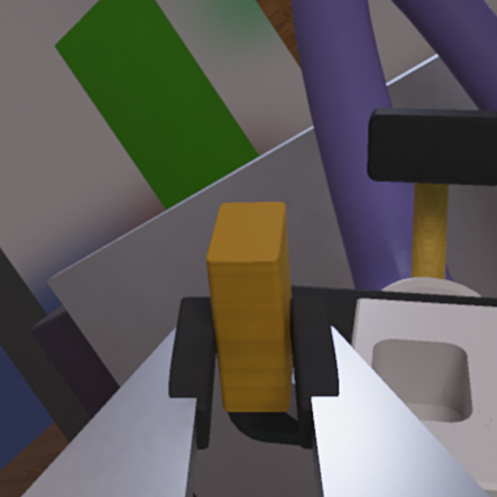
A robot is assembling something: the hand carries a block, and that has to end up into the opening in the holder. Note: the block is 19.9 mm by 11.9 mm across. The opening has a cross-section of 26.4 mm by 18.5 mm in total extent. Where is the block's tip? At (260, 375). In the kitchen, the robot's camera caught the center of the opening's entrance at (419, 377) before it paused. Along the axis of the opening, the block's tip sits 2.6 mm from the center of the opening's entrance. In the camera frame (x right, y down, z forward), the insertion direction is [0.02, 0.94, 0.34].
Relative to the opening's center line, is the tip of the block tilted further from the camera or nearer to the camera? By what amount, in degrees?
6° further
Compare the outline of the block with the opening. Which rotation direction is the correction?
Clockwise
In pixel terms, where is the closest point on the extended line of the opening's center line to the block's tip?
(420, 365)
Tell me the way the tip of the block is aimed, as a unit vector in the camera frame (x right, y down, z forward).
[0.07, 0.90, 0.43]
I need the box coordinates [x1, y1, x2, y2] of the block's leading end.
[222, 342, 295, 412]
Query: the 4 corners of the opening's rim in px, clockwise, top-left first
(373, 337), (466, 343), (474, 424), (366, 415)
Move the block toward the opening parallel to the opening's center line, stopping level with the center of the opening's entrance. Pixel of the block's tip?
(260, 387)
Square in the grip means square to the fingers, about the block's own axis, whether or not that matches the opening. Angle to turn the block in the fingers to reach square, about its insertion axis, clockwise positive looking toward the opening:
-5°
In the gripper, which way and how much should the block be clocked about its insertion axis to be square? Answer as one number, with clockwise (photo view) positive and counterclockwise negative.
-5°
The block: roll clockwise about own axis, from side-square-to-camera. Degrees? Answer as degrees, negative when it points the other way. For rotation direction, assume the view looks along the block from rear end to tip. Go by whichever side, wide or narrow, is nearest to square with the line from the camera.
+8
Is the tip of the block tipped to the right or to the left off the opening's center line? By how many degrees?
2° right
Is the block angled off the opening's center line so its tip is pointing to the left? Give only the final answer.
No
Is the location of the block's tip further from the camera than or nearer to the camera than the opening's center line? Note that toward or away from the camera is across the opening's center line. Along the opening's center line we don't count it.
Nearer
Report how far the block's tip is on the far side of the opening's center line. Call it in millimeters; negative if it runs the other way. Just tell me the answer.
-5
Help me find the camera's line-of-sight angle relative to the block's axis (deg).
51
